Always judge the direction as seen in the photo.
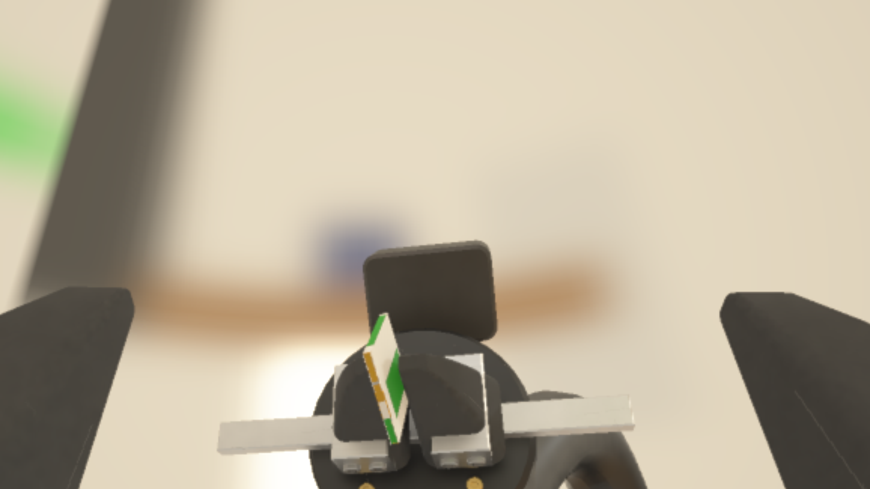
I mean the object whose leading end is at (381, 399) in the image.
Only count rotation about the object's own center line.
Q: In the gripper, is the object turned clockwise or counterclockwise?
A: Counterclockwise
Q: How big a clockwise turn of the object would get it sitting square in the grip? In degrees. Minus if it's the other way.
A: +9.0
